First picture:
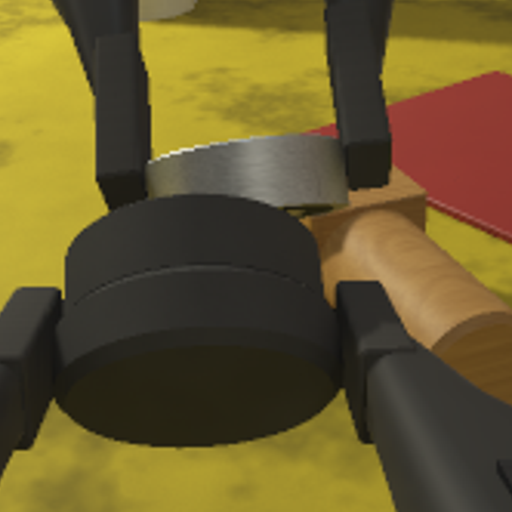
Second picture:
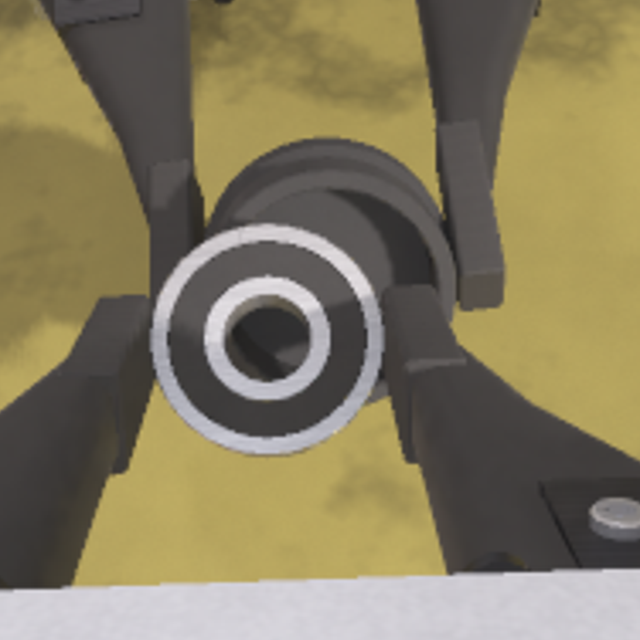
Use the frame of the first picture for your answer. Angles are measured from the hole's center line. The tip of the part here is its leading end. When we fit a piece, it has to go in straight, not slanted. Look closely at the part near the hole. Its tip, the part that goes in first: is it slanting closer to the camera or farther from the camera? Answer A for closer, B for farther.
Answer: B

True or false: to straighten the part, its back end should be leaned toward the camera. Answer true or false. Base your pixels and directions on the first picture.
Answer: false

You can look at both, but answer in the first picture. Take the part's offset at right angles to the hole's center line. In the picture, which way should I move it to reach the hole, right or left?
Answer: left

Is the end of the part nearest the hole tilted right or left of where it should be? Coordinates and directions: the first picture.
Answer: right

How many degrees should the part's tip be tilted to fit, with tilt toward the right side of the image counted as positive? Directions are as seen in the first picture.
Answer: -3°

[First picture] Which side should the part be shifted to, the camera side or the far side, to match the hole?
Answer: The camera side, 3.8 mm.

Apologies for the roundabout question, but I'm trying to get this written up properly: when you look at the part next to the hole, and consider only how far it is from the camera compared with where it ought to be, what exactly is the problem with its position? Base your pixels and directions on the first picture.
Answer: It's too far from the camera
